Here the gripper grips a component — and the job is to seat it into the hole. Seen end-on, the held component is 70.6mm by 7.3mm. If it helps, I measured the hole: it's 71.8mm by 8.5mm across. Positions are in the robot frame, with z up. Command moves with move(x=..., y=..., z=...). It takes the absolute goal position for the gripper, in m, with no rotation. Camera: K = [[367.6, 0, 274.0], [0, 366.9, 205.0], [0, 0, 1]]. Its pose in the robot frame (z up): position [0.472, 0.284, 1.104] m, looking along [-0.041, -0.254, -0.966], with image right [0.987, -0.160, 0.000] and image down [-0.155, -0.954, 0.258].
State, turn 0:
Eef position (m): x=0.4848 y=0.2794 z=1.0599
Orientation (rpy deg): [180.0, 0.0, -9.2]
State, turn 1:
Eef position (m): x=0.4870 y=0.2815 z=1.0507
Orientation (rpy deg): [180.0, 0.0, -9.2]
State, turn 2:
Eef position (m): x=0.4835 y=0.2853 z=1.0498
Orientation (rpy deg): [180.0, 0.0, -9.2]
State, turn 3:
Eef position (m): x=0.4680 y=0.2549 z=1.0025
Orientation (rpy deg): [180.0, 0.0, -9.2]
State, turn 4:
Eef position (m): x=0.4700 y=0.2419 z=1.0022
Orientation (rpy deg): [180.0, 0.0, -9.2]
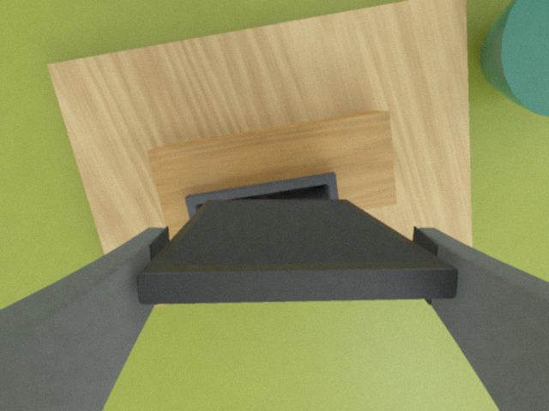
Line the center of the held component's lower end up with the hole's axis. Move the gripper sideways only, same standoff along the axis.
move(x=0.4621, y=0.2424, z=1.0022)
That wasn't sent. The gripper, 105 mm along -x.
move(x=0.3650, y=0.2419, z=1.0022)
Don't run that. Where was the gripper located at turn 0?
x=0.4848 y=0.2794 z=1.0599
